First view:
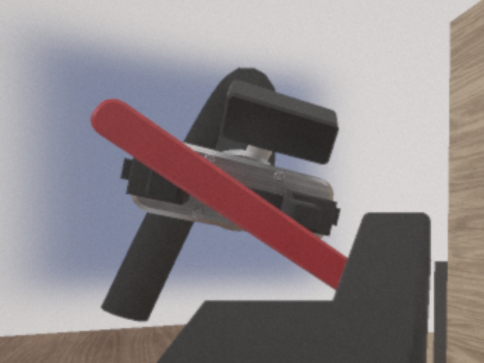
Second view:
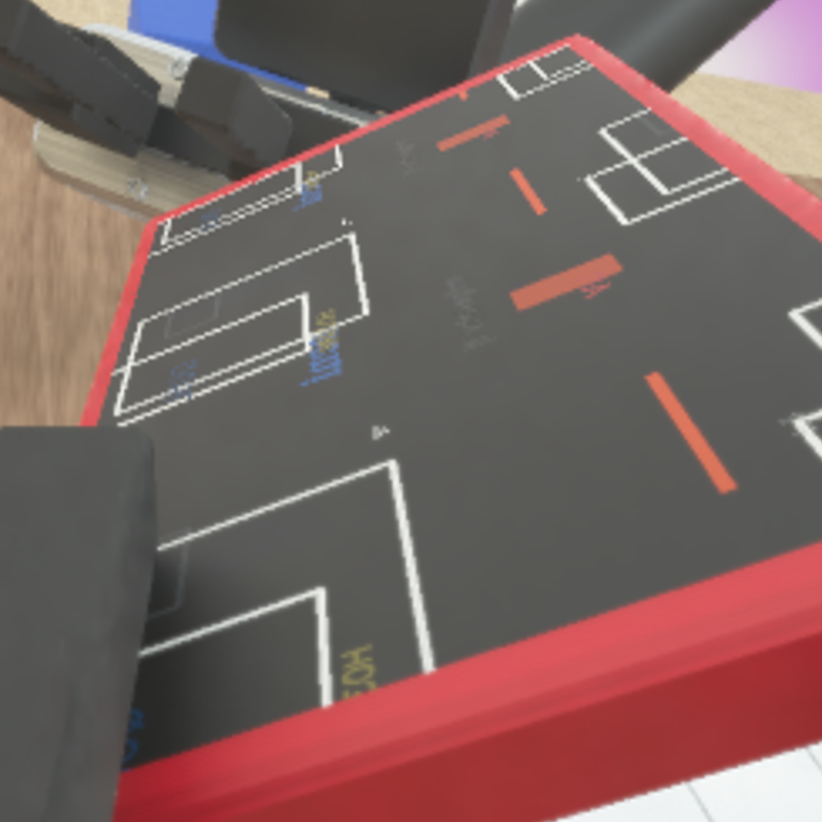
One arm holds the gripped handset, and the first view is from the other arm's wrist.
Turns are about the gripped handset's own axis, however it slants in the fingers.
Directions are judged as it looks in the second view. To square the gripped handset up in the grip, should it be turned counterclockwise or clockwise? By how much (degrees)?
Clockwise, 23.5°
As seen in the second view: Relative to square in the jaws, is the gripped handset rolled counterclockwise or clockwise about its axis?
Counterclockwise
